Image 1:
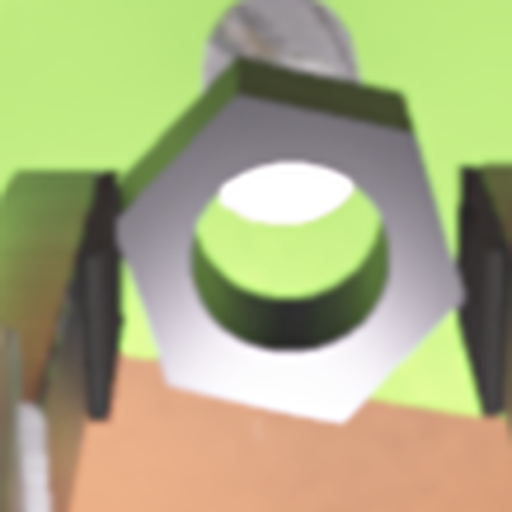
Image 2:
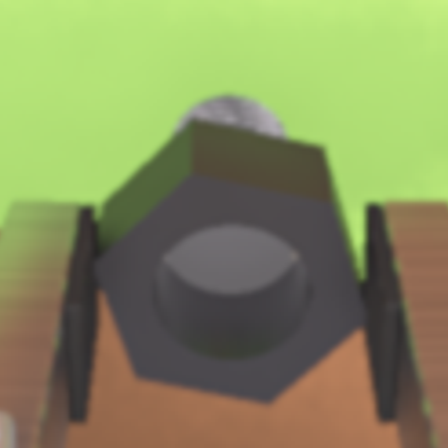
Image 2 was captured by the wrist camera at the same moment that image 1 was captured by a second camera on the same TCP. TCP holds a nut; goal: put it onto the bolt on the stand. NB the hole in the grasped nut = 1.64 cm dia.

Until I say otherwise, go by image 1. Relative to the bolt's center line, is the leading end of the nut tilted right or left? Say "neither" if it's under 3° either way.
neither
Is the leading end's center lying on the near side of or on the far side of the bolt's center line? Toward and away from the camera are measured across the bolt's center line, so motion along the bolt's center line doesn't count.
Far side
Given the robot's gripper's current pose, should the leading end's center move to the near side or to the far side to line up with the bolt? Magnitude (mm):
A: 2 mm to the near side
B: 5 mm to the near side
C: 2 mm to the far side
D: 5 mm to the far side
B
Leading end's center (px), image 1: [287, 209]
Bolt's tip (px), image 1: [285, 141]
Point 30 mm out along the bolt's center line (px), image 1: [292, 258]
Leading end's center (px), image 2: [230, 231]
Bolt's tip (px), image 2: [231, 260]
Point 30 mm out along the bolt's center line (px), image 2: [234, 414]
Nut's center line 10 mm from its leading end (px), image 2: [231, 277]
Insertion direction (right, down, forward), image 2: [0.00, -0.25, 0.97]
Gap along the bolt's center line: 3 mm
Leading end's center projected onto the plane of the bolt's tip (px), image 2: [230, 219]
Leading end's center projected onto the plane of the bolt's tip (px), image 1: [286, 199]
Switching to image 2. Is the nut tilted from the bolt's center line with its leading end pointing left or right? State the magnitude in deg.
0°
